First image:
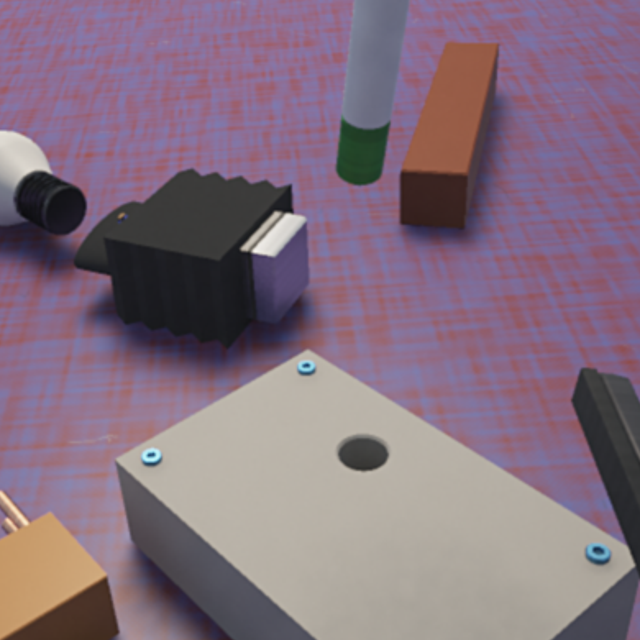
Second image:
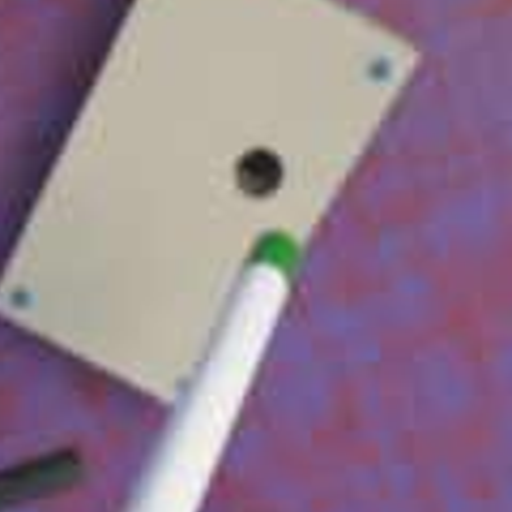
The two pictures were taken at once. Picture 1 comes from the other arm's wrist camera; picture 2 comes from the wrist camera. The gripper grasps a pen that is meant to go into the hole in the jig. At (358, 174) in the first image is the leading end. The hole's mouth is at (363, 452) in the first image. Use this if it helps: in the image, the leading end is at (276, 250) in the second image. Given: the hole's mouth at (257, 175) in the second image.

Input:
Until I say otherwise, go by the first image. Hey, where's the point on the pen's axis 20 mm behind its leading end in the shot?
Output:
(371, 74)
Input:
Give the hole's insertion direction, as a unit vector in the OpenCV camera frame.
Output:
[0.09, 0.81, 0.58]
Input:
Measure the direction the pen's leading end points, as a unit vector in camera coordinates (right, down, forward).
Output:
[0.00, 0.64, 0.77]
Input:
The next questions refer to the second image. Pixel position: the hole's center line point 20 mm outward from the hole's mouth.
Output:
(258, 198)
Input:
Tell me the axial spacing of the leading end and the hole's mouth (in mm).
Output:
60
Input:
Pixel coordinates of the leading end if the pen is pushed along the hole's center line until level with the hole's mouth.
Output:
(271, 168)
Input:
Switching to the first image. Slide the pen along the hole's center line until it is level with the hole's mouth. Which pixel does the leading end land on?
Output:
(361, 442)
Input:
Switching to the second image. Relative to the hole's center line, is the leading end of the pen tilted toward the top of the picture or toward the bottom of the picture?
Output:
up
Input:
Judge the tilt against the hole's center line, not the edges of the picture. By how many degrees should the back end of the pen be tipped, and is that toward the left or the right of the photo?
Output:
11.4°, toward the right.
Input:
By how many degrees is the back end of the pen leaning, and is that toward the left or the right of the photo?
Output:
11.4°, toward the left.
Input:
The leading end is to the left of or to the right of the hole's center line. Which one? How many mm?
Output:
3 mm right
